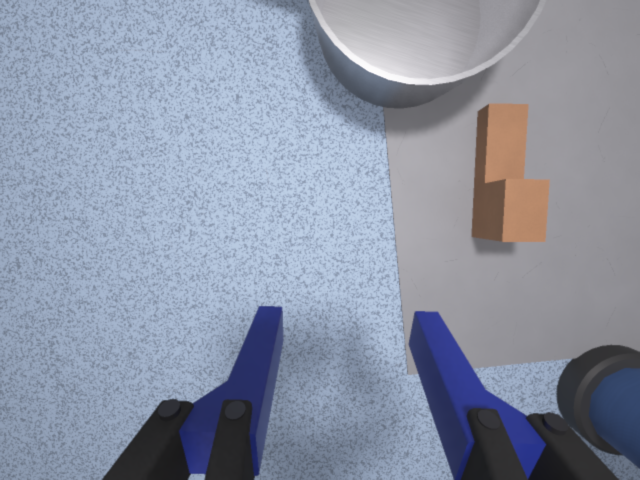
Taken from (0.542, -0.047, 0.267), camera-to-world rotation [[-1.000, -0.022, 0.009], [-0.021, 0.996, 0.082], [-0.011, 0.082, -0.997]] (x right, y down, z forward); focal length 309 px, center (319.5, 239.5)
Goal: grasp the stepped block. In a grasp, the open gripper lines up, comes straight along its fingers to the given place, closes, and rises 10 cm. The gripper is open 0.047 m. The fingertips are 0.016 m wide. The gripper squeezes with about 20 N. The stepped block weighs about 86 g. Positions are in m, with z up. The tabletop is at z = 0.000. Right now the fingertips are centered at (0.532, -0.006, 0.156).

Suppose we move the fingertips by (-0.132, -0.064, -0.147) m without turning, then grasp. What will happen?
It's held firmly, and lifts cleanly.
